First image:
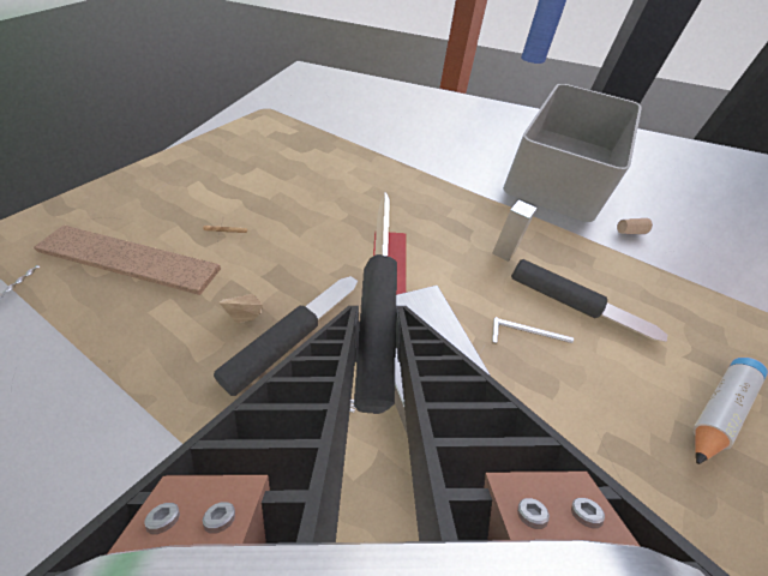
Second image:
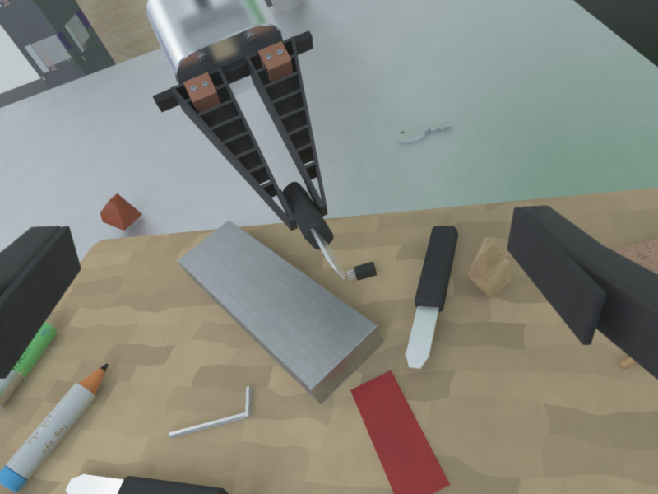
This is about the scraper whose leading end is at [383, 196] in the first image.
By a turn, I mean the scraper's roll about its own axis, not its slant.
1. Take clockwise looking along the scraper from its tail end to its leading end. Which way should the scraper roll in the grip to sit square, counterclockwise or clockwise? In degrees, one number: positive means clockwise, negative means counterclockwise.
-19
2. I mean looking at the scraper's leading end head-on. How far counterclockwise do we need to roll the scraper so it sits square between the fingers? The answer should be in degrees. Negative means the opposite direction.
-19
